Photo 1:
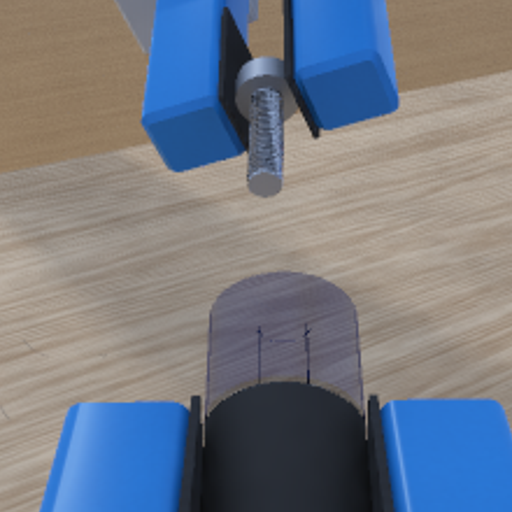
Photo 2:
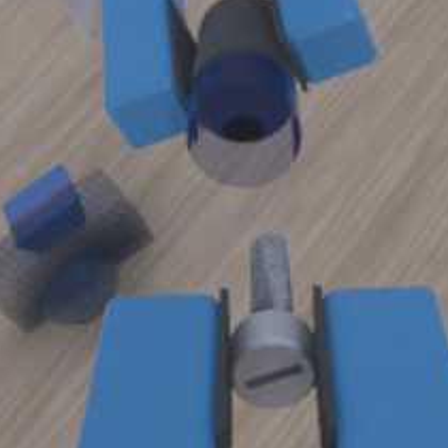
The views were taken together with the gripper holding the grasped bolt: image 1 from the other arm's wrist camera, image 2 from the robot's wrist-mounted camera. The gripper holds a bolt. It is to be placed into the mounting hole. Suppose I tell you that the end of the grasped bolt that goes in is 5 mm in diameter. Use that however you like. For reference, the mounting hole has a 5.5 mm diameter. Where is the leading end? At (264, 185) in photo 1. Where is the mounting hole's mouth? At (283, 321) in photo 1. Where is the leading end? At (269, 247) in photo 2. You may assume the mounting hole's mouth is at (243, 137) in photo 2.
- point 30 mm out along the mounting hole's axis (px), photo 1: (280, 145)
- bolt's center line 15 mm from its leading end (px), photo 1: (266, 114)
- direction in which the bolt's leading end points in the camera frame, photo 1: [-0.02, 0.57, -0.82]
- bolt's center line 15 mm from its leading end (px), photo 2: (272, 324)
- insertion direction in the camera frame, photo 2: [-0.01, -0.30, 0.95]
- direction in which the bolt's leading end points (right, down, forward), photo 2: [-0.01, -0.34, 0.94]
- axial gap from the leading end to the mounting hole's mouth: 25.9 mm
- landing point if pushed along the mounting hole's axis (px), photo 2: (266, 150)
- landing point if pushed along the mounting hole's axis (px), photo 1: (264, 340)
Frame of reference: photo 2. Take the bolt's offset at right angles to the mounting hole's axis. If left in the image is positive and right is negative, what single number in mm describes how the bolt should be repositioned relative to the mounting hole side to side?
+3.3 mm
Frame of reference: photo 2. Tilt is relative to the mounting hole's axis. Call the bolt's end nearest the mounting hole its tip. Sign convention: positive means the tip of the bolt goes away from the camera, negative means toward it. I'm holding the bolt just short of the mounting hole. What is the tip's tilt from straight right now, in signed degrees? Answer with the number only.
-2.3
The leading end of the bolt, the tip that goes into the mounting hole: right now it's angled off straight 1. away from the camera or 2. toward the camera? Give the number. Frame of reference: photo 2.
2
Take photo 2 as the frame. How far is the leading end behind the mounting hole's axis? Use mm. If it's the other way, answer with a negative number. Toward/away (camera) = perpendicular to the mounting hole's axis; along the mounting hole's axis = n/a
2.4
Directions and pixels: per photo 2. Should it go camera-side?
Yes.
